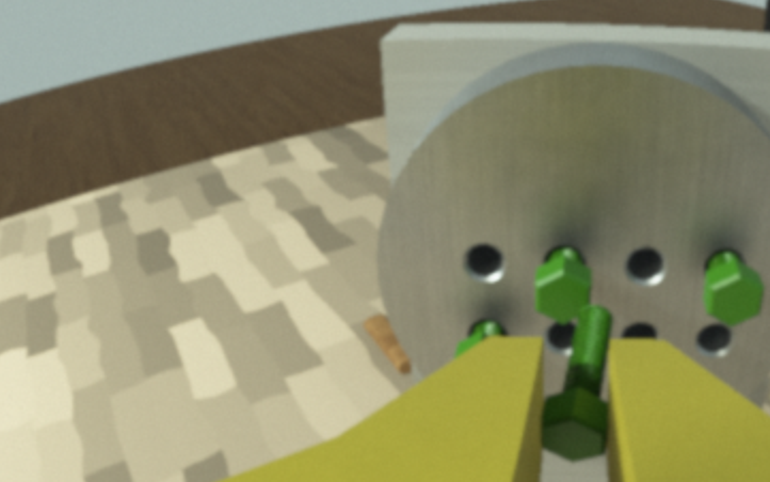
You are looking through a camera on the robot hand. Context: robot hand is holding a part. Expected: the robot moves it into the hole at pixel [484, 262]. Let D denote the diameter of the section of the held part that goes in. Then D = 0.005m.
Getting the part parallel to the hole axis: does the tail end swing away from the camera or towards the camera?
towards

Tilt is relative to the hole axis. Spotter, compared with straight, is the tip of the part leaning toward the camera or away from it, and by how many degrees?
Toward the camera, 9.9°

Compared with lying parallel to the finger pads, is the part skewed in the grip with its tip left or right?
right

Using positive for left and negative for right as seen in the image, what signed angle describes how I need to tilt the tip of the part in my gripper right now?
6.5°

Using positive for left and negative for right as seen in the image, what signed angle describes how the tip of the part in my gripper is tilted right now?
-6.5°

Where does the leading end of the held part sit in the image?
(596, 317)

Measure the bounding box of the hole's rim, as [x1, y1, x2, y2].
[466, 246, 502, 278]

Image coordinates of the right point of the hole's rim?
(502, 264)

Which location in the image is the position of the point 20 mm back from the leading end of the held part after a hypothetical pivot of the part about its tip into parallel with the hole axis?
(597, 411)

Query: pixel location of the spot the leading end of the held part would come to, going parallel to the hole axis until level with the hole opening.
(595, 274)
